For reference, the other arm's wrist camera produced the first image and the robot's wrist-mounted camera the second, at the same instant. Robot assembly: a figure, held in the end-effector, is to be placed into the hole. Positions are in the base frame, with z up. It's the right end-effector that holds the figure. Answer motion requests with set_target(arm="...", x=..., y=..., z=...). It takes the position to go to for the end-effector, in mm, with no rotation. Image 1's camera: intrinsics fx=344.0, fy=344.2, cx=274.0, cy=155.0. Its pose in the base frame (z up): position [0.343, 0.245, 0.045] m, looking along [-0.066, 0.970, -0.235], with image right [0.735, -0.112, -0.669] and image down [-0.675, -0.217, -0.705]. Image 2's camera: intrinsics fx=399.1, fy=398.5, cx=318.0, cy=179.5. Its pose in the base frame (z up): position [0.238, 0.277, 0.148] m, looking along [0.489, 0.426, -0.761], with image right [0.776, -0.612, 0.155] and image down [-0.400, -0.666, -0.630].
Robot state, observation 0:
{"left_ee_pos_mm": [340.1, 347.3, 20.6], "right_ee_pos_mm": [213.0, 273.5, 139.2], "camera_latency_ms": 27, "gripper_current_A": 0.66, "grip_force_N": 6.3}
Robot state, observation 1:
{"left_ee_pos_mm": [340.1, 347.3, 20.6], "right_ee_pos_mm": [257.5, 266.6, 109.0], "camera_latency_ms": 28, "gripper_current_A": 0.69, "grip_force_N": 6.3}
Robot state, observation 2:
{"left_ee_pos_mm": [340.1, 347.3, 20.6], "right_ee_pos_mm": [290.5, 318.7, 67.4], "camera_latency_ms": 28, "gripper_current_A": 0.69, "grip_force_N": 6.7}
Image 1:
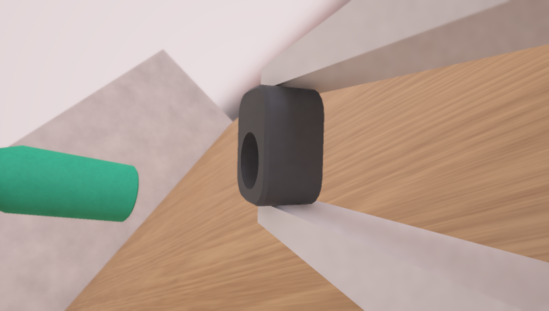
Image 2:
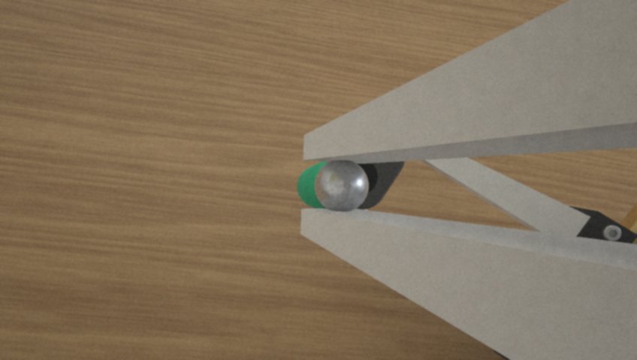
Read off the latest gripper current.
0.69 A
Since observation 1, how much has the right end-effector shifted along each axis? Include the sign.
[33.0, 52.1, -41.6]
